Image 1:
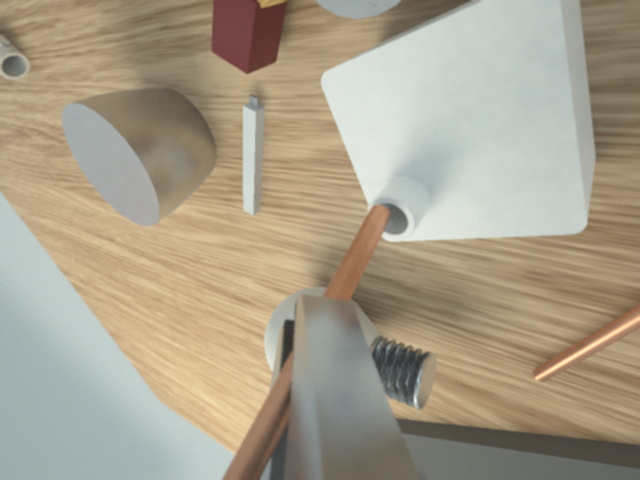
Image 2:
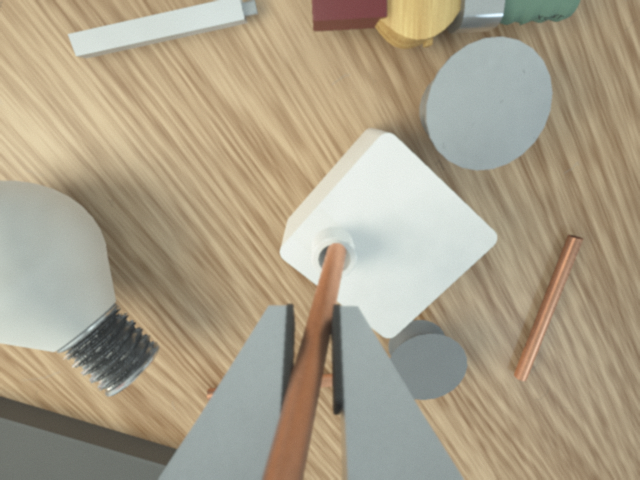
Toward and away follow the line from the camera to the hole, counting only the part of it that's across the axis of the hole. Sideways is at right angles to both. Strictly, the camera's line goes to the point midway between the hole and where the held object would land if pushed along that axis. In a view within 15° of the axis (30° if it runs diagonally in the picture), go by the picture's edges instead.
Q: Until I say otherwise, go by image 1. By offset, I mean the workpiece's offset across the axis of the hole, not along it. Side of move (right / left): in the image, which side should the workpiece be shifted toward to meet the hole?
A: Right
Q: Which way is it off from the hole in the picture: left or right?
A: Left
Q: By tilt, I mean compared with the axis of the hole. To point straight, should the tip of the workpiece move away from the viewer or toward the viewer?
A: away
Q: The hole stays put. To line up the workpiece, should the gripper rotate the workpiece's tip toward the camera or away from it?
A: Rotate the tip 10° away from the camera.
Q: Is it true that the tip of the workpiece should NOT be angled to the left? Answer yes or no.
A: yes
